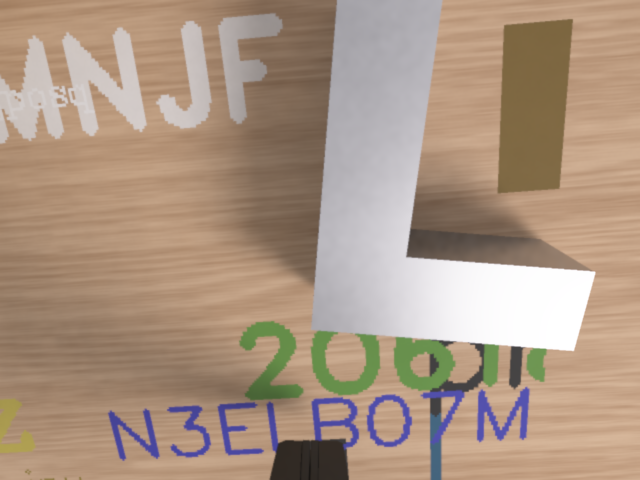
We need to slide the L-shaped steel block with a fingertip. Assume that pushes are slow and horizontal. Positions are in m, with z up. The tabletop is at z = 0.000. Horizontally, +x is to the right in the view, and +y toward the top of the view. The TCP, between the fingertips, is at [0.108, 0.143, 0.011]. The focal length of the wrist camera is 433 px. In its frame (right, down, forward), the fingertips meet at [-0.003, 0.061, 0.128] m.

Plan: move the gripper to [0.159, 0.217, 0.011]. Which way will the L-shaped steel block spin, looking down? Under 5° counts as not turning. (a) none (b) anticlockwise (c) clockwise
b
